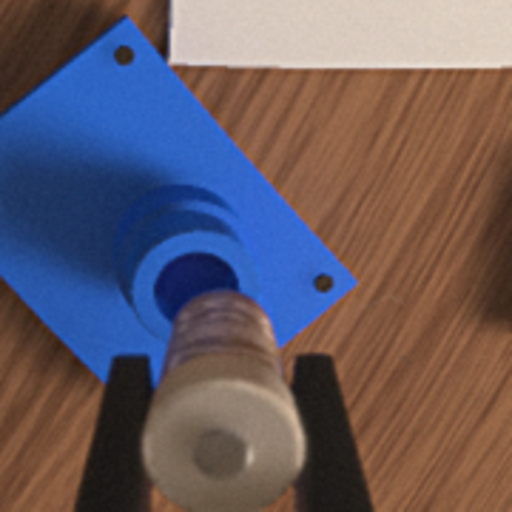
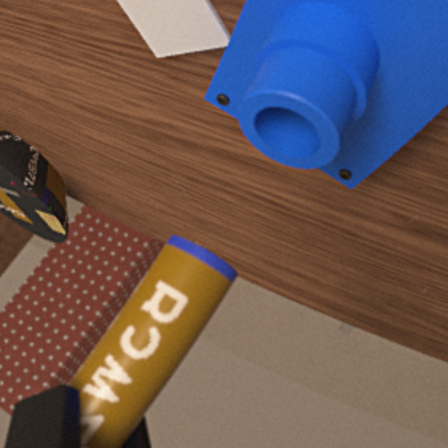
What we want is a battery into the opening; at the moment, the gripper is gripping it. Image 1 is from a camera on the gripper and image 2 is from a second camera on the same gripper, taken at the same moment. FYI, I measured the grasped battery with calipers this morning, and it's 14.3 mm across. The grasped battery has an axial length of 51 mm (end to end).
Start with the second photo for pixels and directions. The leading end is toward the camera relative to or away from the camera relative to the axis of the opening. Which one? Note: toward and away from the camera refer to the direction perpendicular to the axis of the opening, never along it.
away
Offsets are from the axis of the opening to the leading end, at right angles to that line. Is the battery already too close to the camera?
No
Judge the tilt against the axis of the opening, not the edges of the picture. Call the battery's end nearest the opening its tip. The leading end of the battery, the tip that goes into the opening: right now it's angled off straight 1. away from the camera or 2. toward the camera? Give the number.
2
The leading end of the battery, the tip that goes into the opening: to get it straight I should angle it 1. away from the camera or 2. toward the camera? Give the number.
1
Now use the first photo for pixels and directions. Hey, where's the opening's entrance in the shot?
(196, 291)
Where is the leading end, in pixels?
(222, 336)
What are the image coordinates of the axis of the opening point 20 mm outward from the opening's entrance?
(213, 333)
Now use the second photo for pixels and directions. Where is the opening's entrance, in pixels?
(286, 133)
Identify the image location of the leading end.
(205, 254)
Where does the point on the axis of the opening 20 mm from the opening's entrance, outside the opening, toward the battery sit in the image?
(245, 211)
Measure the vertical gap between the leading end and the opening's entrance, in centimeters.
3.02
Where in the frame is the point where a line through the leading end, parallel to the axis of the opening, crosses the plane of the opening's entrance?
(272, 134)
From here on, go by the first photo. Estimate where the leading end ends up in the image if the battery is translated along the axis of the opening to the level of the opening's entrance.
(196, 272)
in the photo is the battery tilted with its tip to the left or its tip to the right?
right
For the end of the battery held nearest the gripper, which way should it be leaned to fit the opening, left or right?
right
